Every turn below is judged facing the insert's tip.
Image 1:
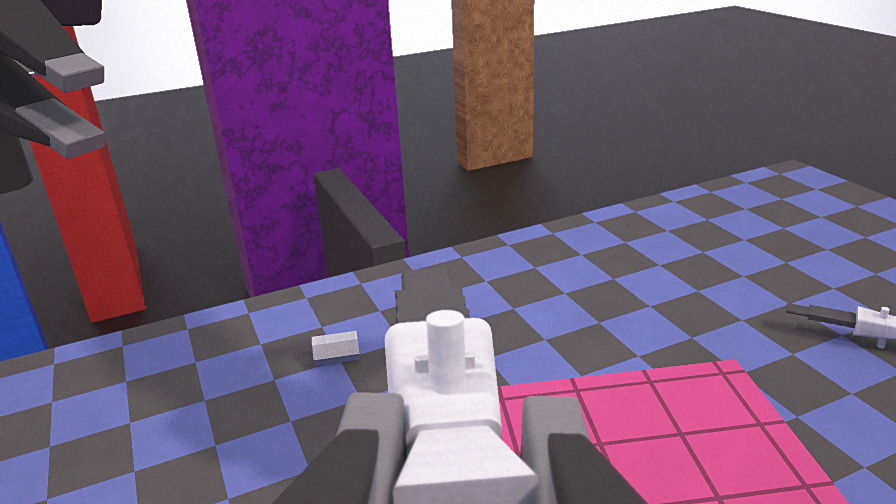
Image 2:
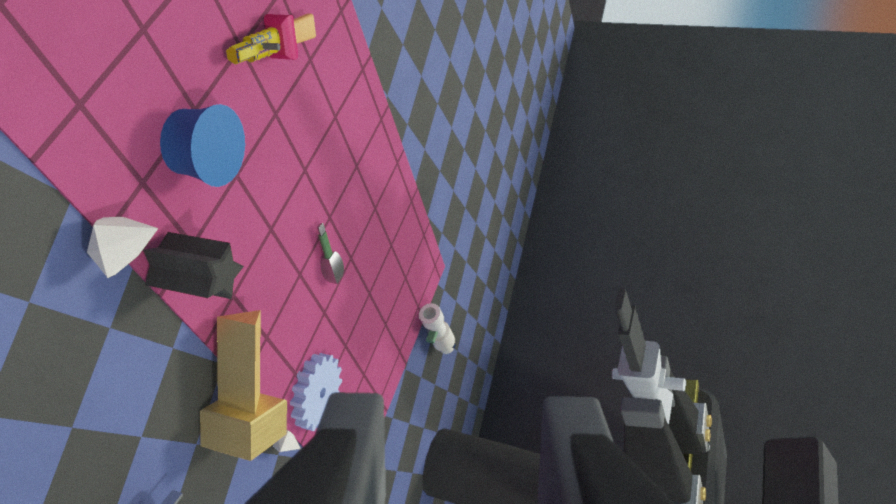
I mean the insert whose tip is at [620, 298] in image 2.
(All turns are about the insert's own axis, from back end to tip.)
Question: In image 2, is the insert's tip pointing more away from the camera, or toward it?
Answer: toward
